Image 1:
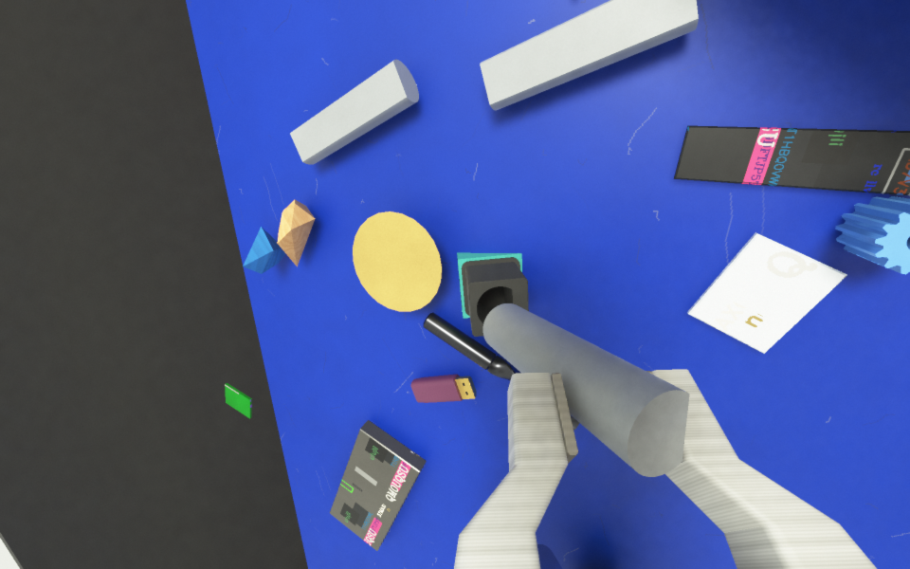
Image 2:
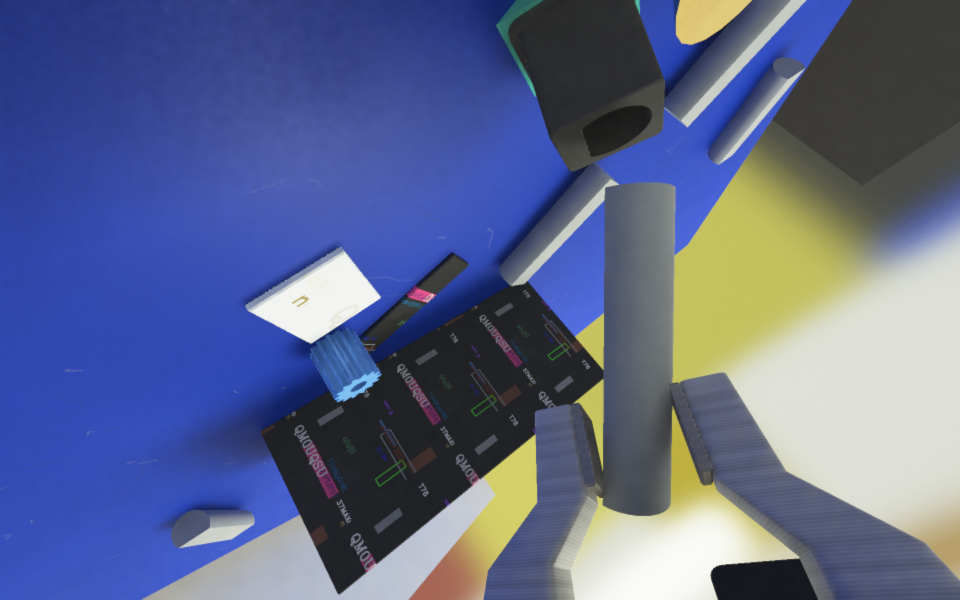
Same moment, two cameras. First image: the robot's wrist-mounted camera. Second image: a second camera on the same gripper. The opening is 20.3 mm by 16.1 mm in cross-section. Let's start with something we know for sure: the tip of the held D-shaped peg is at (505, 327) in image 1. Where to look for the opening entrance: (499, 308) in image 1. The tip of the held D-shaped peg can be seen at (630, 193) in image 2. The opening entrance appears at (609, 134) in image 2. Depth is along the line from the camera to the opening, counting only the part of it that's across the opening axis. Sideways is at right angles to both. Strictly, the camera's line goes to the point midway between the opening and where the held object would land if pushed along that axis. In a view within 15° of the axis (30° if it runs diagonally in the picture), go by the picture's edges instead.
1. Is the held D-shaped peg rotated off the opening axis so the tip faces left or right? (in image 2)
right

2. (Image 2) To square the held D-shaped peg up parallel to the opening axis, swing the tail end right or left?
right

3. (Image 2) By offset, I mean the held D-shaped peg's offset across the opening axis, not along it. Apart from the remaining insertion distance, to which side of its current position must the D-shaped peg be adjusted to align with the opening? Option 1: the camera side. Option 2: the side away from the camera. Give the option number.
2

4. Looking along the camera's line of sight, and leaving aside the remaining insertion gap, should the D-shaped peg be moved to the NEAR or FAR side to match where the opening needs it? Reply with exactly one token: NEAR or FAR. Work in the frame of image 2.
FAR

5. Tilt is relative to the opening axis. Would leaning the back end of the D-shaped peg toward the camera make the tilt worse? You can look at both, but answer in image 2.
No

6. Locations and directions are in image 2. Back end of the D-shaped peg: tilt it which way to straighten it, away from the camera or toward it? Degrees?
Toward the camera, 4.3°

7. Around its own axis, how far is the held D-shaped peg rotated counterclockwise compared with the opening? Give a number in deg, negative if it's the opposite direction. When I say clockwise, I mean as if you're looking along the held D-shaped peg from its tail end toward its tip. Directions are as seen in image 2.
-4.2
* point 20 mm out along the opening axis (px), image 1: (506, 327)
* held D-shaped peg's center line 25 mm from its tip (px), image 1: (539, 349)
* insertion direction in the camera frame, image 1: [-0.02, -0.31, 0.95]
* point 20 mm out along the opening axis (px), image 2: (634, 207)
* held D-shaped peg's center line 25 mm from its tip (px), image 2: (629, 296)
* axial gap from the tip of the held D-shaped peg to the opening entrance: 16.7 mm
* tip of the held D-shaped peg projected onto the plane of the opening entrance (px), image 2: (608, 131)
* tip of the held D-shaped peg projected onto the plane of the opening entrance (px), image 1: (499, 311)
